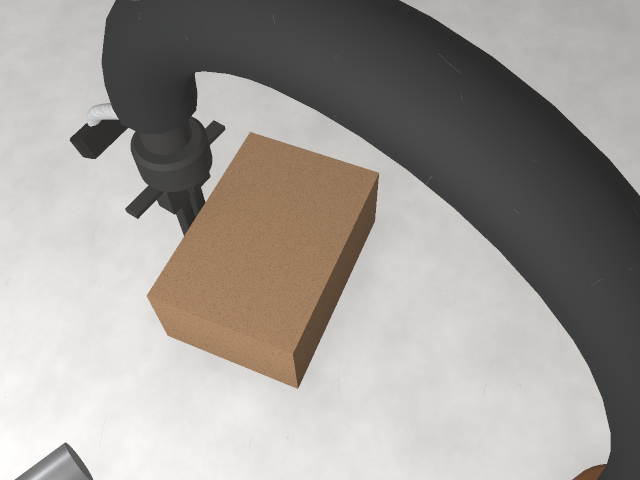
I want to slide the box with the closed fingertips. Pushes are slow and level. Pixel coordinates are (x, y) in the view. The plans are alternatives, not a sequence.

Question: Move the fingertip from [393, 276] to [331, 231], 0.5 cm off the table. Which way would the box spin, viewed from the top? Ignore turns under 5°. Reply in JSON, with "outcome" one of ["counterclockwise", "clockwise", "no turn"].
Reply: {"outcome": "counterclockwise"}

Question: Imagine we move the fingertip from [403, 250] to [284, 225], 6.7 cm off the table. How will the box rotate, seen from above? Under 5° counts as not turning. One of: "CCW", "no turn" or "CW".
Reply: CCW

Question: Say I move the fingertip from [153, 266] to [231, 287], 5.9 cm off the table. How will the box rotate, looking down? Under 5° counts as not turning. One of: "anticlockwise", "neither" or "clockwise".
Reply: anticlockwise

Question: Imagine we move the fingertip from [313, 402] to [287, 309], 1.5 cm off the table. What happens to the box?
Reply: It slides, and turns clockwise by about 10° (seen from above).

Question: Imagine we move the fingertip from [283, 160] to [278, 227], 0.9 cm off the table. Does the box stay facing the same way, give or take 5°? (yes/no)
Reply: yes

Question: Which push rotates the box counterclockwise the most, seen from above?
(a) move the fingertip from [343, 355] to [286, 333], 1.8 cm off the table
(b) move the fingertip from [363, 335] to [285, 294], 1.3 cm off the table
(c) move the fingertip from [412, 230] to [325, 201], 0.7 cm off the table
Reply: (c)
